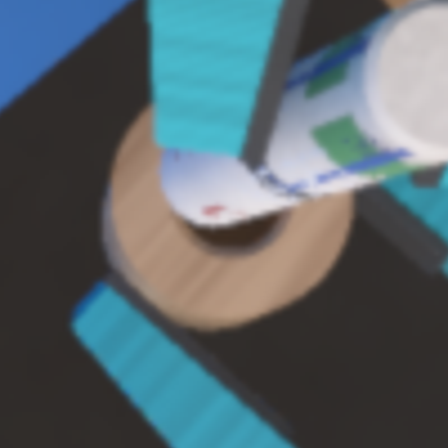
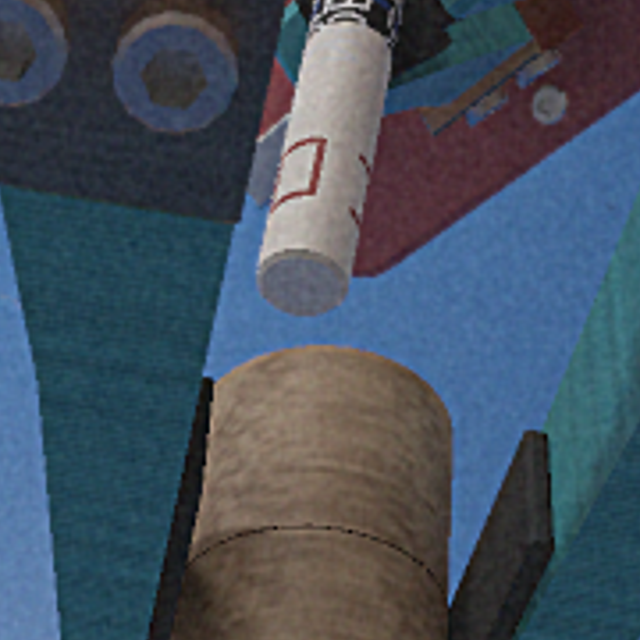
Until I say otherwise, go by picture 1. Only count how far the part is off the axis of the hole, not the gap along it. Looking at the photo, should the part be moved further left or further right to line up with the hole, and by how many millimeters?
Further right, 3.5 mm
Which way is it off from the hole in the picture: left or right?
Left
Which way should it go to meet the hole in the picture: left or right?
Right
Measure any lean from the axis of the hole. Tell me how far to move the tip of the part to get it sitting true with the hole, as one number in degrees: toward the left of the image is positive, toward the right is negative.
-7.8°
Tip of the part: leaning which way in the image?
Left
